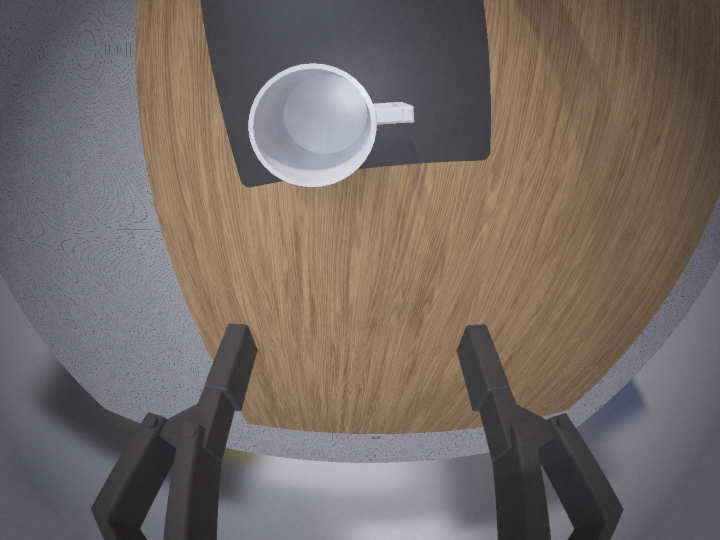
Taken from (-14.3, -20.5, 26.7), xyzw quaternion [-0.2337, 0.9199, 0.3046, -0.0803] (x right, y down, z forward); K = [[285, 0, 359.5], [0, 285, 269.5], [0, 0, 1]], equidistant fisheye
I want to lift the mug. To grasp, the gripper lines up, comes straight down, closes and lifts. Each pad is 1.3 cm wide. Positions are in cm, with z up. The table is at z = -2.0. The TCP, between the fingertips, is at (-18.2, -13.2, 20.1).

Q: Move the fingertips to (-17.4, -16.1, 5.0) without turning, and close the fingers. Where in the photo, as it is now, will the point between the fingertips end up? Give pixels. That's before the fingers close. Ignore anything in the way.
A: (365, 156)

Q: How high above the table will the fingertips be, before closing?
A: 7.0 cm

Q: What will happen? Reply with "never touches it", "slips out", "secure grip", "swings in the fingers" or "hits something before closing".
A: secure grip

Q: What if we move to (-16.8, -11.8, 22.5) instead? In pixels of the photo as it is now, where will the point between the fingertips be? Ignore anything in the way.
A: (300, 407)

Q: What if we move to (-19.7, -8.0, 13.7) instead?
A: (340, 315)

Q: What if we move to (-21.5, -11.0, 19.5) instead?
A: (395, 377)

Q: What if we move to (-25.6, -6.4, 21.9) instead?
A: (411, 457)
